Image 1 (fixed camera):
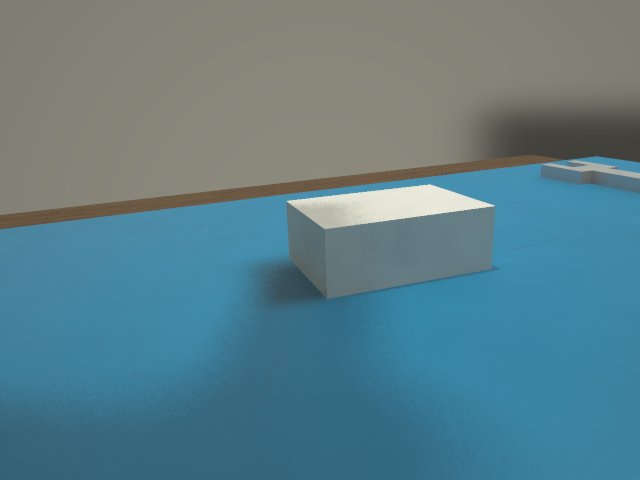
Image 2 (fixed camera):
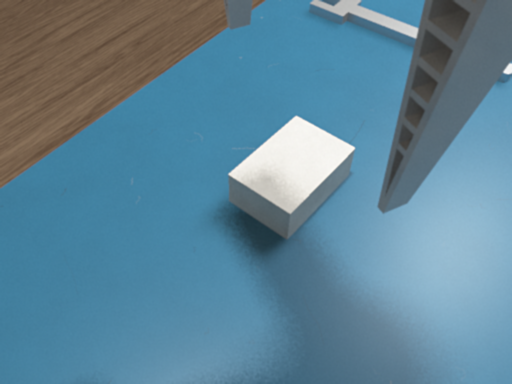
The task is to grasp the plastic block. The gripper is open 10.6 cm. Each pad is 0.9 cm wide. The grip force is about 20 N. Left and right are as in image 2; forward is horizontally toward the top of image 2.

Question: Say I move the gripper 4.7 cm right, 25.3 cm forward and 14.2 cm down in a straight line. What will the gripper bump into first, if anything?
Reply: Nothing
